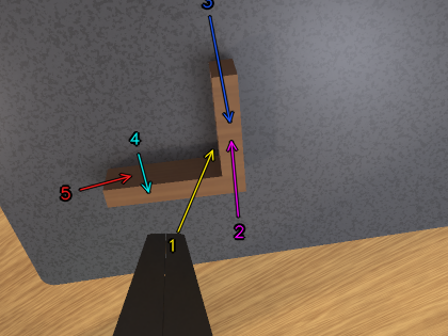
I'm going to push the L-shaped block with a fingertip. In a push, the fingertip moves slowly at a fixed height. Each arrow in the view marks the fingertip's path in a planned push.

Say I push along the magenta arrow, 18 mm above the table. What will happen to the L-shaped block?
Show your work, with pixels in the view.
The push goes from (238, 216) to (231, 141).
In the view, it goes mostly up.
The center of mass is at (195, 155). Projected to the push's height, it's at (196, 160).
The push's line passes right of the center of mass.
Pushing up, right of the center of mass, turns it counterclockwise.
Answer: It slides, and turns counterclockwise by about 30° (seen from above).
